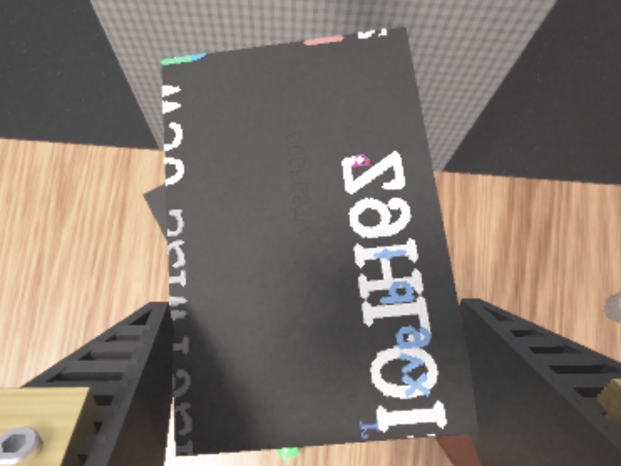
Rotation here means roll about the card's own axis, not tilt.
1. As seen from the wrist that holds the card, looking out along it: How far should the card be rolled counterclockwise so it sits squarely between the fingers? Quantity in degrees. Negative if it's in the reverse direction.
-6
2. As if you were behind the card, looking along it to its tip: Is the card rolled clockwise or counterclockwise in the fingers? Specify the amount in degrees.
counterclockwise, 6 deg
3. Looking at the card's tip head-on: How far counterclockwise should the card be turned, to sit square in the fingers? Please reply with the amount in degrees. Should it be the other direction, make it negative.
6
